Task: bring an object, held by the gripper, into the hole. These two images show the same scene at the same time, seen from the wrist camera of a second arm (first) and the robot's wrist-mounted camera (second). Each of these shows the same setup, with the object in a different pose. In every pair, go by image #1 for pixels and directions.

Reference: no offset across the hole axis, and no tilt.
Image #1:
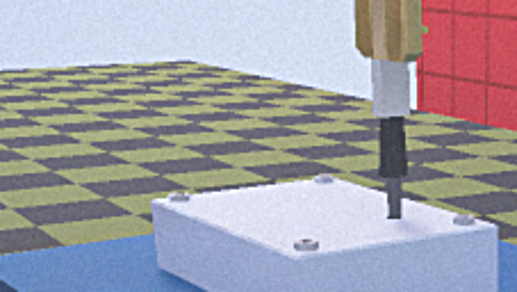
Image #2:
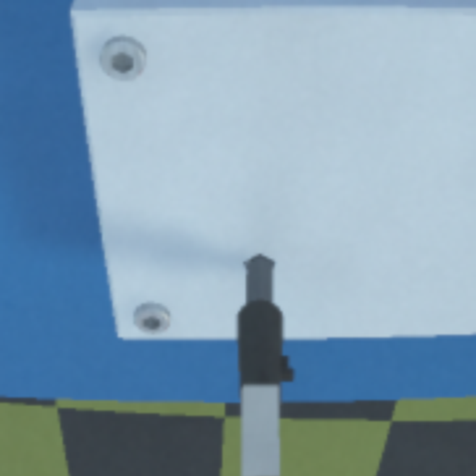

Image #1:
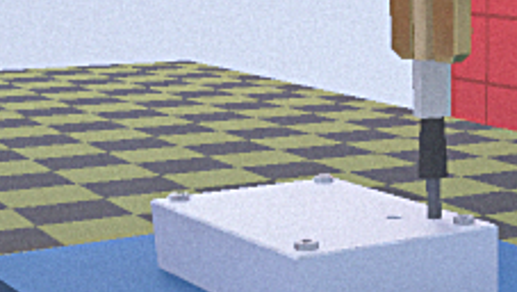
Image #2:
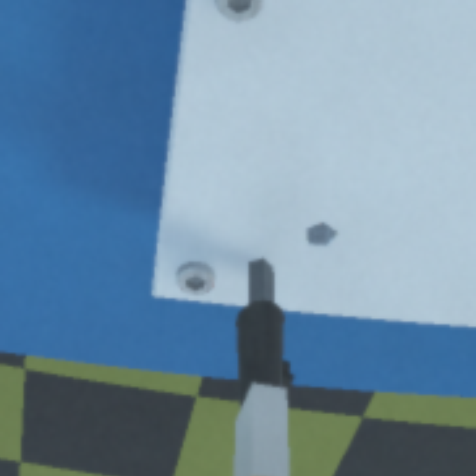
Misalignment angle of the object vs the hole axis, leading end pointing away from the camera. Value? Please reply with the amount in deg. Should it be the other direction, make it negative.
0
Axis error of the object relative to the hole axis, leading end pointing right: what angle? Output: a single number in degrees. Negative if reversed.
0
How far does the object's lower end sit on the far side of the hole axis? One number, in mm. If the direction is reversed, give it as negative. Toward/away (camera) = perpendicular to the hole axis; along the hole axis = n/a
-2.0
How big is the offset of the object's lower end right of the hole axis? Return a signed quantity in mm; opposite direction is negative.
+9.2

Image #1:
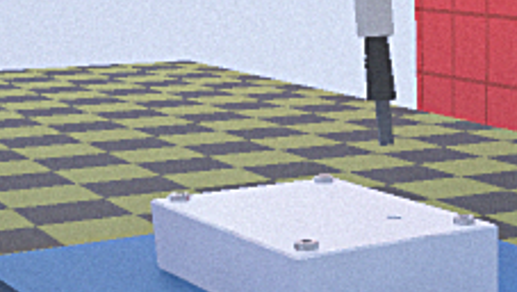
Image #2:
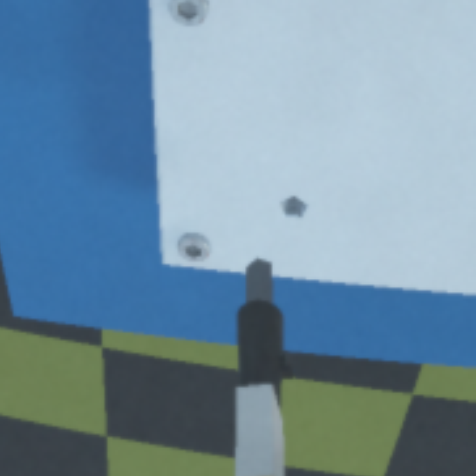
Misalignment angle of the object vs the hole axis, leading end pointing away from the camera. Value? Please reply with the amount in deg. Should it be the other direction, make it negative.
-6
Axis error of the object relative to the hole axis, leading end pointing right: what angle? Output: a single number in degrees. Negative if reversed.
+4
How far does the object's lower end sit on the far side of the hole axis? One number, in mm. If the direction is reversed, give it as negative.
-4.5
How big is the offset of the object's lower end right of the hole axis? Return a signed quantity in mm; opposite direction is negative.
-1.5

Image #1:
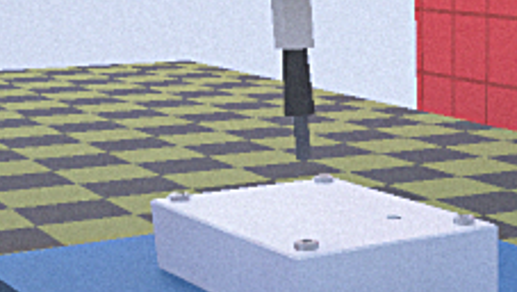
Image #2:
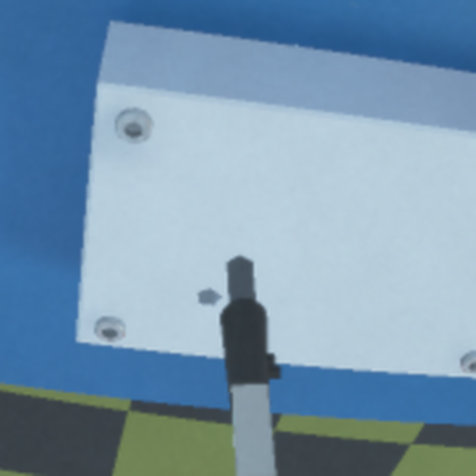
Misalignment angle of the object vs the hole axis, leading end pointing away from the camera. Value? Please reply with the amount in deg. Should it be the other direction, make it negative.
-2
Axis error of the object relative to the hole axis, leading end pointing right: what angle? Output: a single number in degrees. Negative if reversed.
+1
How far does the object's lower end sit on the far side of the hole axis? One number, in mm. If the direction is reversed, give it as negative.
-11.0
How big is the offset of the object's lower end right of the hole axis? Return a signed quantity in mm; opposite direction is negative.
-20.1

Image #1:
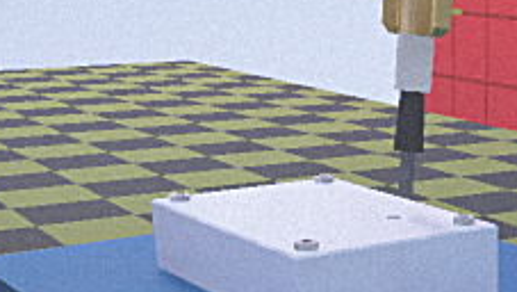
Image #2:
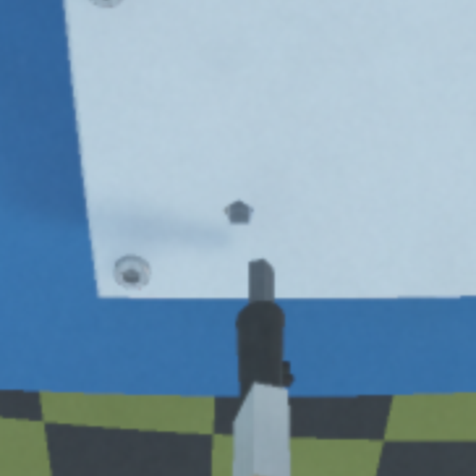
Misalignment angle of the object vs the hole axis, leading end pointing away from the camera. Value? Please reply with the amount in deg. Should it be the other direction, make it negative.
-4
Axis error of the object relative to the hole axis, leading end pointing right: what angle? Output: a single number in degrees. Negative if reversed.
-5
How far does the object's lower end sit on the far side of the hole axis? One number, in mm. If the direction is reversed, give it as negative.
+5.2
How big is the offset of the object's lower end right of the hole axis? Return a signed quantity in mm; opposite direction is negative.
+2.8
